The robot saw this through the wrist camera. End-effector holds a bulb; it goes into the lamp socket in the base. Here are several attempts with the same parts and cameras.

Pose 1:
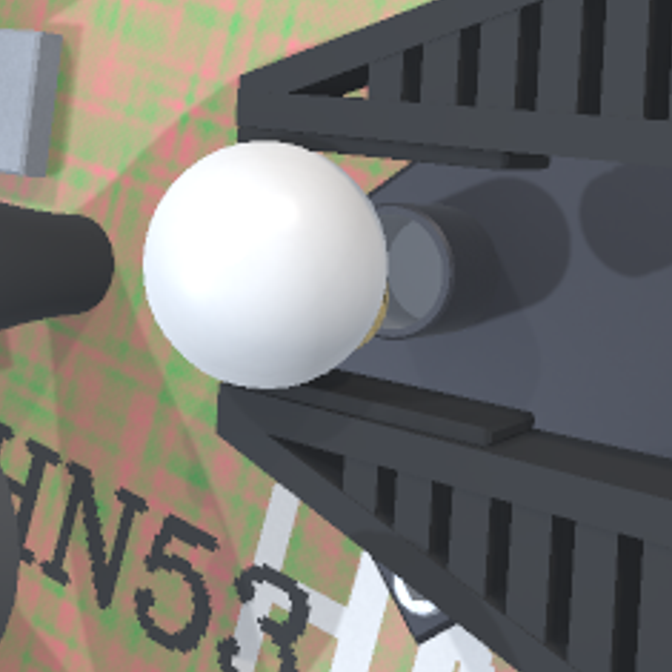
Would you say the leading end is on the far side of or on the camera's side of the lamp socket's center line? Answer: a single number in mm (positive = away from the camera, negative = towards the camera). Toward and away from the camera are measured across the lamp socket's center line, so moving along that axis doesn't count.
-1.3
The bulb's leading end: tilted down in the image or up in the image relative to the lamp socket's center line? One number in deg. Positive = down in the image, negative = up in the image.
7
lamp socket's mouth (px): (389,271)

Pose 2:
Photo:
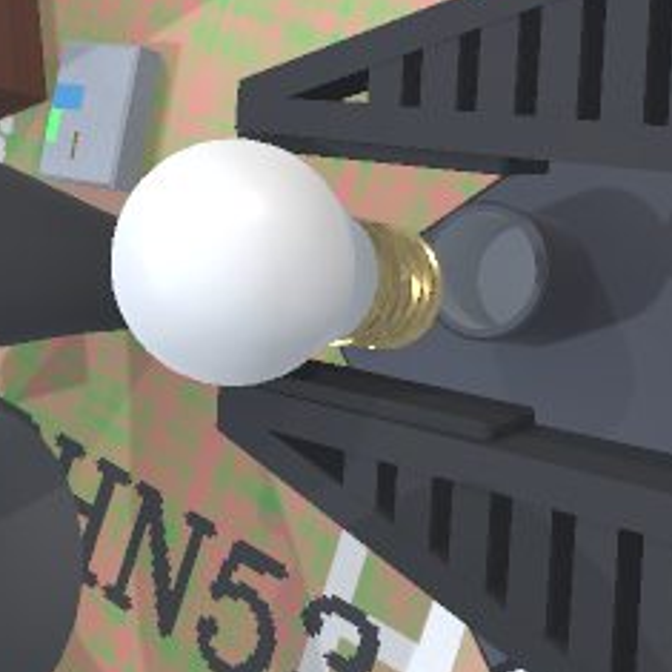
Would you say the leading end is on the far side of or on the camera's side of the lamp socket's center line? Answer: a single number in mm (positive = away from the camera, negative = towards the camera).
0.1
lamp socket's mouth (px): (481,269)

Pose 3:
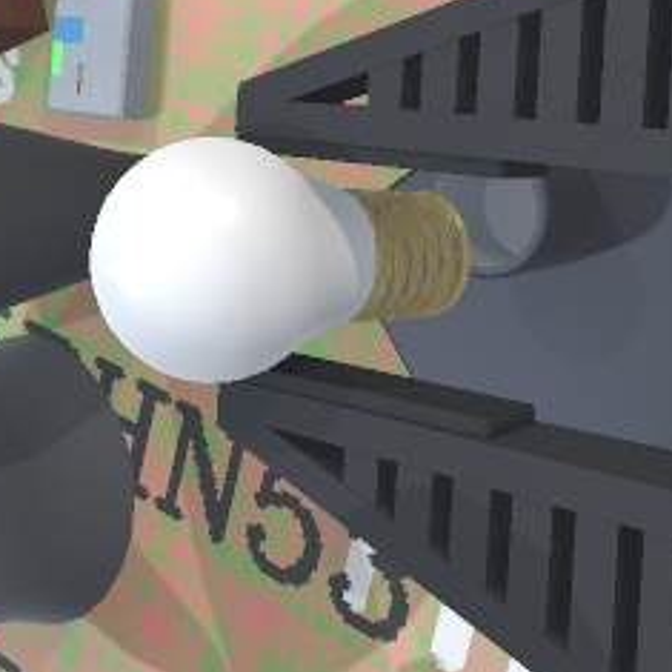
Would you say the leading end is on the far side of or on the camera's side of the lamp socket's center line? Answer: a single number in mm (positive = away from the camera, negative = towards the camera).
-4.0
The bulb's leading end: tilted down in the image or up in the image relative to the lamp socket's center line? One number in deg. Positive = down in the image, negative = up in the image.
4
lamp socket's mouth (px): (483,208)

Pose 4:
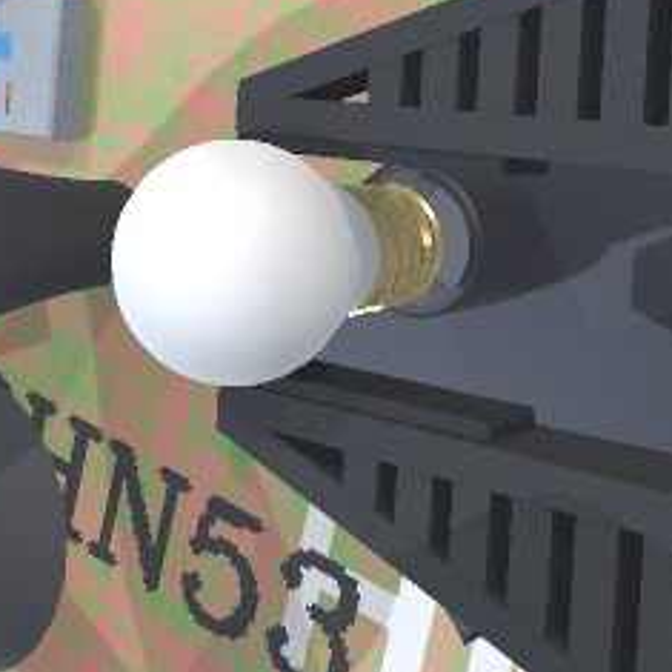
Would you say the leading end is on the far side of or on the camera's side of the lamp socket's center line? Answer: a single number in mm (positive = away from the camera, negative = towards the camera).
0.0
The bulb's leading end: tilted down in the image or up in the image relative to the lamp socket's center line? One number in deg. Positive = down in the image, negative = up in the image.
0
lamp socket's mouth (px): (412,241)

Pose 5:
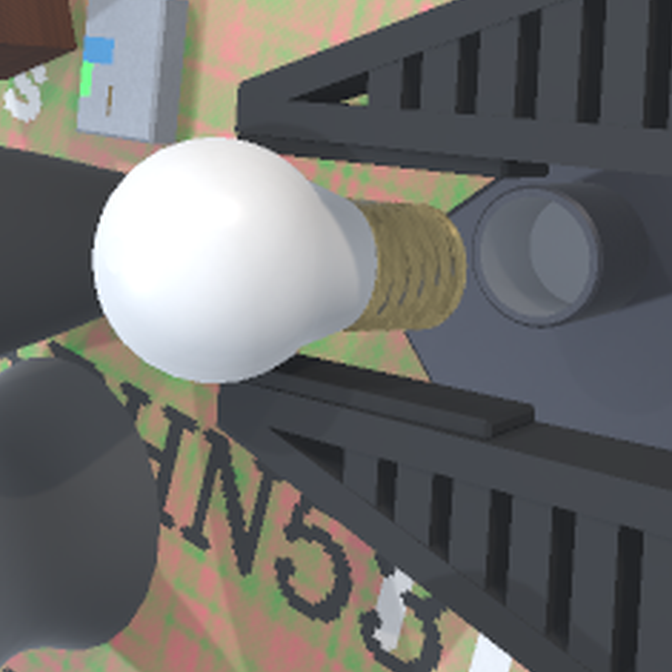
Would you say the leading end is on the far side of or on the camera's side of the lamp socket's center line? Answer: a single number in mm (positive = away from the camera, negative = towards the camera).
1.5
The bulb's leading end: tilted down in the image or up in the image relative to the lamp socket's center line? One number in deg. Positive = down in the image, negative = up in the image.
7
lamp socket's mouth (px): (533,256)

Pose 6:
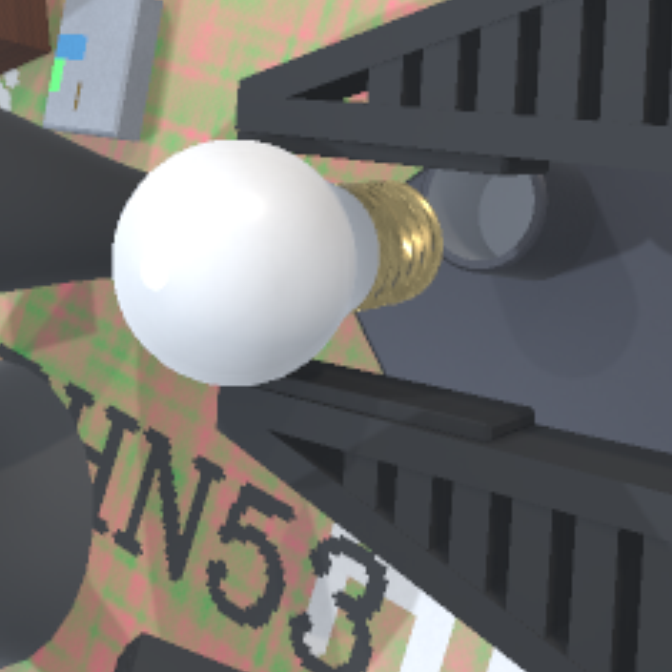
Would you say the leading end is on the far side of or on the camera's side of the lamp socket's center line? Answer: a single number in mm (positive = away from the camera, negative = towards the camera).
0.2
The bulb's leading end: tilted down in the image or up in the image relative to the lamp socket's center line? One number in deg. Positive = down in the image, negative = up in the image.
-9
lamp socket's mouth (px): (479,201)
